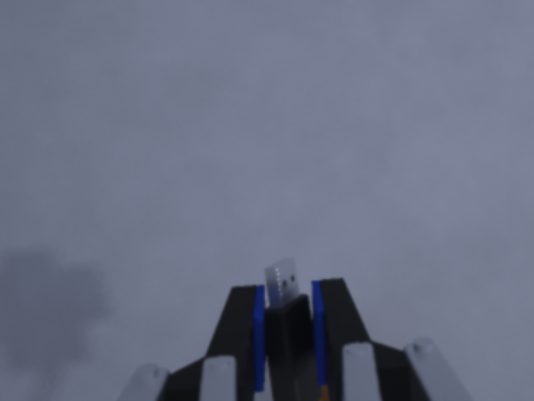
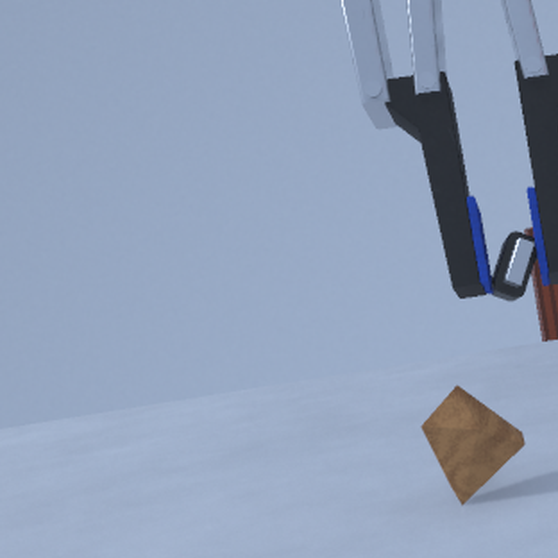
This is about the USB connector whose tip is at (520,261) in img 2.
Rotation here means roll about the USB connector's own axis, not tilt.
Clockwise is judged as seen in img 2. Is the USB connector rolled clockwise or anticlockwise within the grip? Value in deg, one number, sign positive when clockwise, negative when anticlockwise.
28
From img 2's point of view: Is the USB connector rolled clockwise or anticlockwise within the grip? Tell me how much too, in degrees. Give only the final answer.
clockwise, 28 degrees
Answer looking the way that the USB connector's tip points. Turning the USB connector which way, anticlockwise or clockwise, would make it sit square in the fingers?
clockwise
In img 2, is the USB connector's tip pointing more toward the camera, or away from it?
toward
